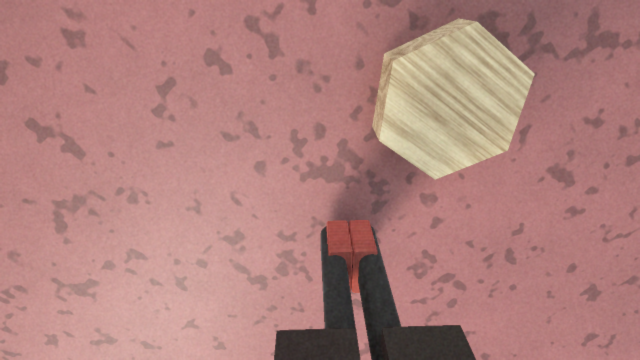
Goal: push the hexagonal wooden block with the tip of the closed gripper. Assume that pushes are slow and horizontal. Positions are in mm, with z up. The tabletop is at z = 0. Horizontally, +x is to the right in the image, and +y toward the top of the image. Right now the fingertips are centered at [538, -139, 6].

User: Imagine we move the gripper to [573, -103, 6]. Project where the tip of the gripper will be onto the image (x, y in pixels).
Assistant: [465, 143]

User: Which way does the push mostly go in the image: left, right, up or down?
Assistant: right

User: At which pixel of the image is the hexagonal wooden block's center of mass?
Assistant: [446, 102]

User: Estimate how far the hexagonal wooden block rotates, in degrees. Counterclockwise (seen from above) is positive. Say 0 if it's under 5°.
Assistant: 39
